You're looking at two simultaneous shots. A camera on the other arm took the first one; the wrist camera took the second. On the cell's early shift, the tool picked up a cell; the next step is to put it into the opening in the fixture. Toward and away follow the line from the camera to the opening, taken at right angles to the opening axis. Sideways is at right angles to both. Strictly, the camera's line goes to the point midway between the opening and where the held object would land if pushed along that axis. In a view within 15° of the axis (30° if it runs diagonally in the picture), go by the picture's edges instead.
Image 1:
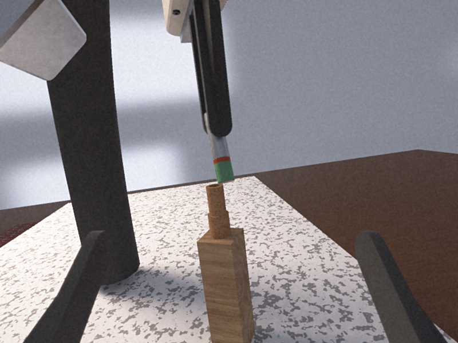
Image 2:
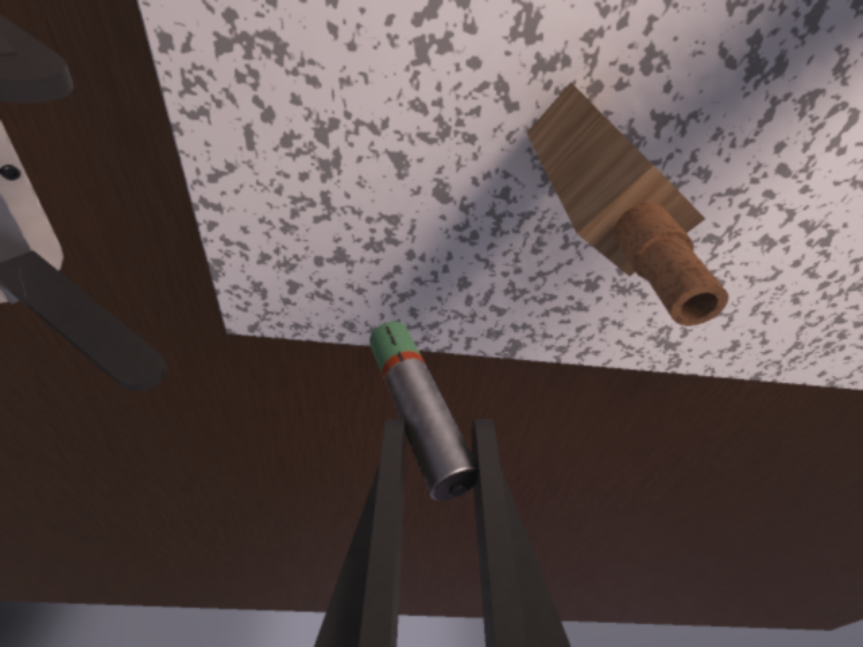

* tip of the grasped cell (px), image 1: (226, 182)
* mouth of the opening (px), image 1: (214, 185)
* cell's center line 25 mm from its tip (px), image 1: (218, 142)
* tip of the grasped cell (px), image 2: (388, 336)
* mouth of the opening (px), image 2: (699, 306)
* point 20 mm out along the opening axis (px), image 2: (731, 350)
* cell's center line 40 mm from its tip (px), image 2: (448, 467)
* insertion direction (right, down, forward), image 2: [0.00, -0.67, 0.74]
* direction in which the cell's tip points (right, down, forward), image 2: [-0.36, -0.62, 0.69]
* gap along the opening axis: 25.7 mm
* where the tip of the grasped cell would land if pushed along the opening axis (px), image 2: (394, 278)
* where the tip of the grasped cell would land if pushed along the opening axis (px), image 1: (231, 222)

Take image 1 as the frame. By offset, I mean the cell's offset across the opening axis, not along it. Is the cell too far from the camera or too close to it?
Too close to the camera, by 98.2 mm.

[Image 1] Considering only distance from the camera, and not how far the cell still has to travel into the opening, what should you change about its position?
Move it farther from the camera

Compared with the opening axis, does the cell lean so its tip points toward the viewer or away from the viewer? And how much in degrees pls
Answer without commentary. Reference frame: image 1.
toward, 21°

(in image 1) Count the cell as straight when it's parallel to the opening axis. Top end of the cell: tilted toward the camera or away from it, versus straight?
Away

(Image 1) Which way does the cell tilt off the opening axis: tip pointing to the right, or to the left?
right

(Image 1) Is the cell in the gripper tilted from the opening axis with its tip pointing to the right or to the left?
right

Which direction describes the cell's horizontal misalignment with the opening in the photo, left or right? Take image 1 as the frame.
Right

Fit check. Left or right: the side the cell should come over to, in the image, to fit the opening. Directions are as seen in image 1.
Left

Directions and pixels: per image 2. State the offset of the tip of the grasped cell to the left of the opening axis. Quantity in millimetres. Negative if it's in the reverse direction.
84.4

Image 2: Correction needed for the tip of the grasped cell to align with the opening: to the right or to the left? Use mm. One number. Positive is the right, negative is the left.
84.4

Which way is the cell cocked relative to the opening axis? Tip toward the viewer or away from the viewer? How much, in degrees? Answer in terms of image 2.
toward, 9°

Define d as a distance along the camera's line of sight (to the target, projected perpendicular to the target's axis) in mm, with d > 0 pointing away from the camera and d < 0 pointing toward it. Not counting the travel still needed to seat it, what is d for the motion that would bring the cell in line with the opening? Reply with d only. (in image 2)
51.0

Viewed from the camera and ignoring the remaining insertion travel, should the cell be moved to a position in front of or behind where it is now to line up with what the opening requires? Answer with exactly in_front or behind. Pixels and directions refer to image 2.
behind
